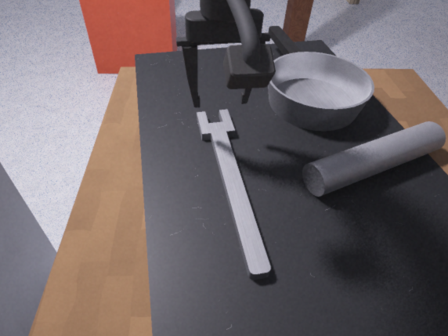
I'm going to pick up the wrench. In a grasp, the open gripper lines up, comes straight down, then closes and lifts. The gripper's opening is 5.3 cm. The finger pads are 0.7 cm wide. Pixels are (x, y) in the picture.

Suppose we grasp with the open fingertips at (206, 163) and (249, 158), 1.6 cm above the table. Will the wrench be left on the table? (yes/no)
yes
